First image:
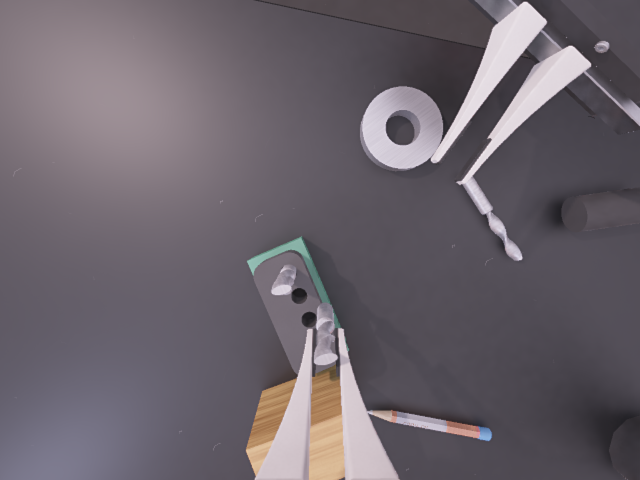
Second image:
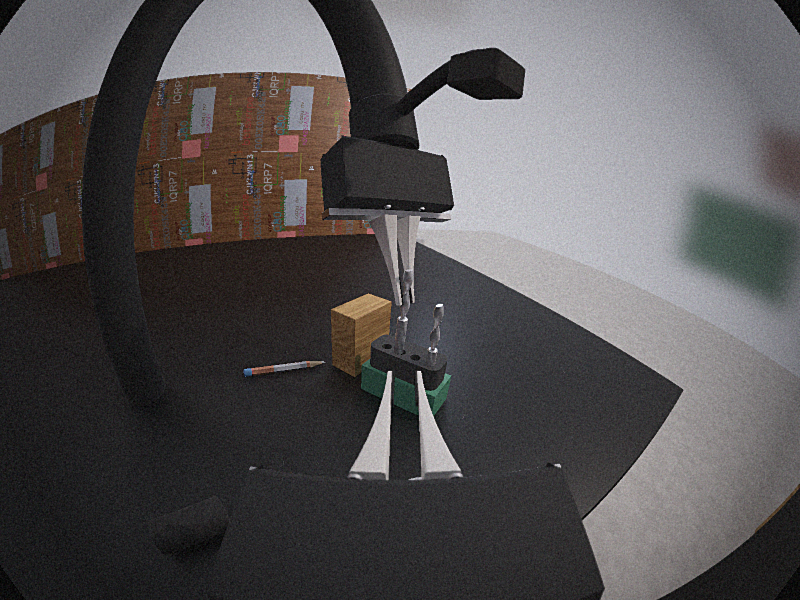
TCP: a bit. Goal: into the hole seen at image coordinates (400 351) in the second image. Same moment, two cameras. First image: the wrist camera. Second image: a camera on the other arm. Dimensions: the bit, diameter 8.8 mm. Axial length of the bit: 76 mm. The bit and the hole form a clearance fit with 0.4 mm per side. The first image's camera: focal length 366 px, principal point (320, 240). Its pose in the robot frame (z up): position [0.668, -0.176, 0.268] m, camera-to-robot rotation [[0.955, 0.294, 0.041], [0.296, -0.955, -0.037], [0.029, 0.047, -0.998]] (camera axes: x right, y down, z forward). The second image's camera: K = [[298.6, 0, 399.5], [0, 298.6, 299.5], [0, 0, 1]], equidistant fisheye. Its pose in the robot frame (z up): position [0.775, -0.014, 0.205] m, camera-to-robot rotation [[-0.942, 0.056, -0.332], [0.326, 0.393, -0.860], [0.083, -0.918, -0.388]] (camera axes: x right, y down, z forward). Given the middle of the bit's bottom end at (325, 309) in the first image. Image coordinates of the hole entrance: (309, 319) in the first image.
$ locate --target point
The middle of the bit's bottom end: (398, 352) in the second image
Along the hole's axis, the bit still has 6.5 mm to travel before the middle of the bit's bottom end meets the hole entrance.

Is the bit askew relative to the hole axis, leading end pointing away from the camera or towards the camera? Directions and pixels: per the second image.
Towards

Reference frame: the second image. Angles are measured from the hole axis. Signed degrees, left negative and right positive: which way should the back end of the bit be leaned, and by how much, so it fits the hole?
-2°

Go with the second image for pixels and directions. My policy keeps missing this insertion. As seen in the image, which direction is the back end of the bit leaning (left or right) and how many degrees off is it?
Right, 2 degrees

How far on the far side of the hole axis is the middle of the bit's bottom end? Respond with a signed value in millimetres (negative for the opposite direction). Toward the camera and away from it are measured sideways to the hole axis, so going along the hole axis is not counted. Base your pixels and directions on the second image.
-11.5

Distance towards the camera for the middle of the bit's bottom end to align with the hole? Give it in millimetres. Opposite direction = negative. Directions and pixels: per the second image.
-11.5
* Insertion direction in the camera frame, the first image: [-0.03, -0.05, 1.00]
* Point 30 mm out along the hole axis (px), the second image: (403, 323)
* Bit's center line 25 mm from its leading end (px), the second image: (401, 327)
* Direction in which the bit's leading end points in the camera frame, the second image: [-0.11, 0.92, 0.36]
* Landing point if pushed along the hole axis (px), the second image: (397, 358)
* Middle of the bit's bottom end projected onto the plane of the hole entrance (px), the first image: (324, 307)
